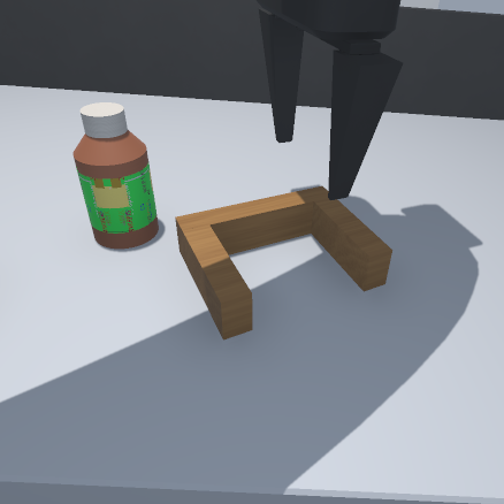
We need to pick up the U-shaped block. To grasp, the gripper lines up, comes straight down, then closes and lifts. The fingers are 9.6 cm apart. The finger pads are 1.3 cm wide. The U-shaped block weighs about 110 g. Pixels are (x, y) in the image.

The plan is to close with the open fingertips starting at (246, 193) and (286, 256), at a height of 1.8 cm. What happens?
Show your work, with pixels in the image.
Way in: clear.
The fingers overlap it by 1.4 cm from their tips.
Width at the pads: 2.0 cm
Once gripped, the pads press on it head-on.
Weight: about 110 g
Center of mass: (273, 241), 2.8 cm horizontally from the middle of where it's gripped
The pads can hold that.
Answer: It's held firmly, and lifts cleanly.
